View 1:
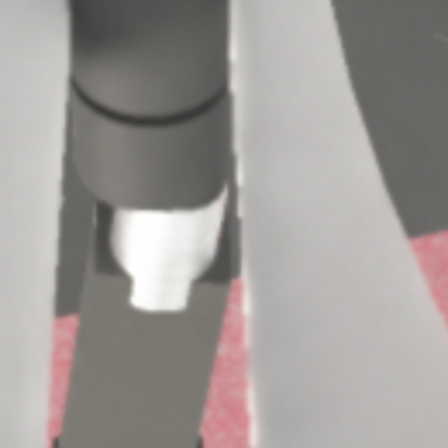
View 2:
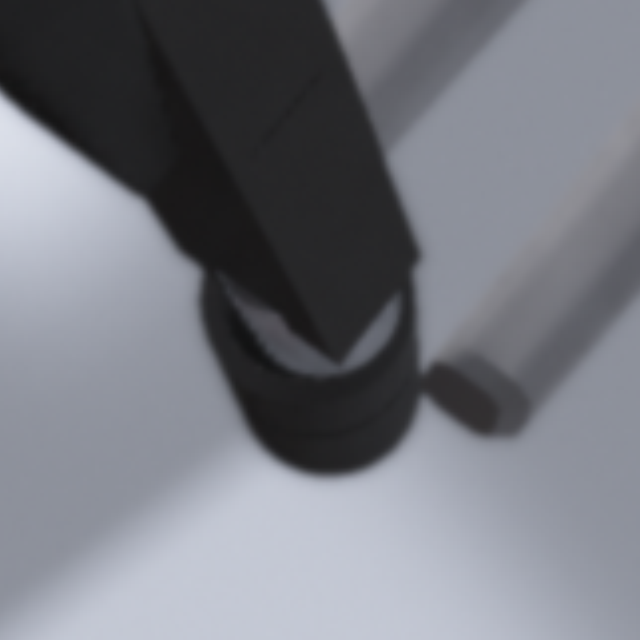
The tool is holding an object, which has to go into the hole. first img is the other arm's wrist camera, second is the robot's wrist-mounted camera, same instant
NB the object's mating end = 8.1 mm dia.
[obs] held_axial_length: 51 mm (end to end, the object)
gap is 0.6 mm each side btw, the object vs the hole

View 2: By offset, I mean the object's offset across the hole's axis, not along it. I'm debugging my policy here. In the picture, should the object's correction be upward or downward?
Upward
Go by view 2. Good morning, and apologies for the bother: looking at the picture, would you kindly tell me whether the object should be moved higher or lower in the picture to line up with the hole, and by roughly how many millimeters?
Higher, by 1.0 mm
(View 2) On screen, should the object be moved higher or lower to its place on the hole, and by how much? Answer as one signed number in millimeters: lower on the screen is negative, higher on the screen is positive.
+1.0 mm
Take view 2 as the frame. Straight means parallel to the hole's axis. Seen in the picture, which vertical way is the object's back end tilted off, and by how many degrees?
Up, 5°
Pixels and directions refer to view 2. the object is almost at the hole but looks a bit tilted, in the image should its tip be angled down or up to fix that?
its tip should be angled up.
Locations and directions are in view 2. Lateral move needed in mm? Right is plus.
-1.2 mm
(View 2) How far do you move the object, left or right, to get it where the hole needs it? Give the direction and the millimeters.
1.2 mm left
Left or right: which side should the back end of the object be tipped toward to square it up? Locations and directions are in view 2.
Right
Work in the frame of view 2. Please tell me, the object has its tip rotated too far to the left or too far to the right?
Too far to the right.
